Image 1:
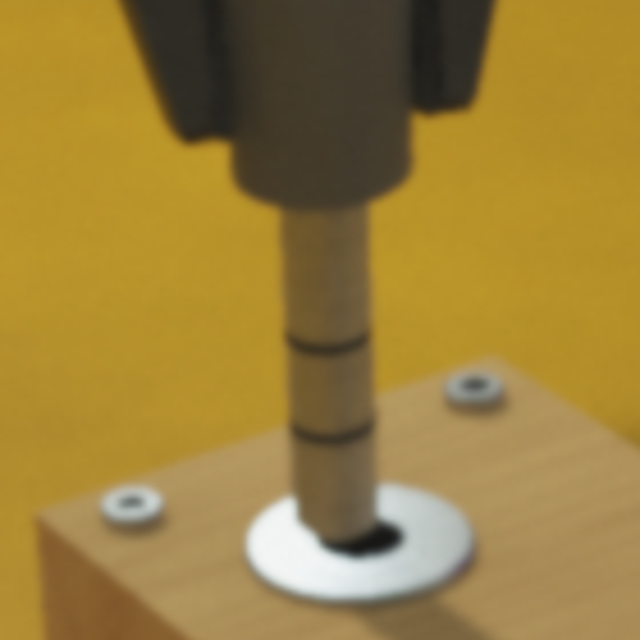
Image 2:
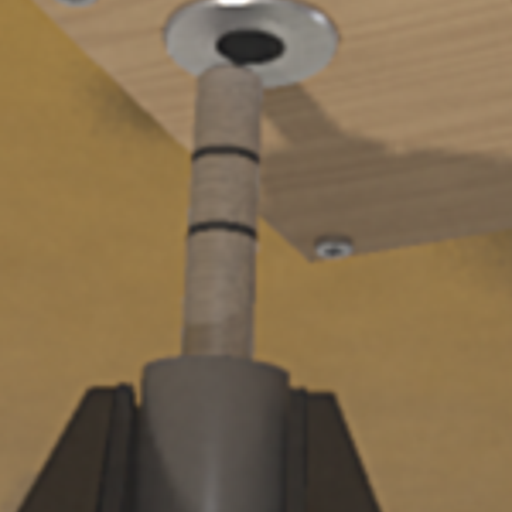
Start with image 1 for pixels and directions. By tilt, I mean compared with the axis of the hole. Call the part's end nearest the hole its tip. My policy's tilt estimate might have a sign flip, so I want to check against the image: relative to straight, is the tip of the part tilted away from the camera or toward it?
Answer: The tip is tilted away from the camera.
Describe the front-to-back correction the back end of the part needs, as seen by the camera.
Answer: Leaning away from the camera
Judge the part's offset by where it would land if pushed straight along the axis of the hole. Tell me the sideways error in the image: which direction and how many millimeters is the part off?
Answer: Left, 2 mm
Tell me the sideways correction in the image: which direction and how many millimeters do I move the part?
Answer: Right, 2 mm
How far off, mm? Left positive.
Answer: 2 mm
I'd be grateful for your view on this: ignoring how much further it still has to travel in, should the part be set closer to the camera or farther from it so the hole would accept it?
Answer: farther
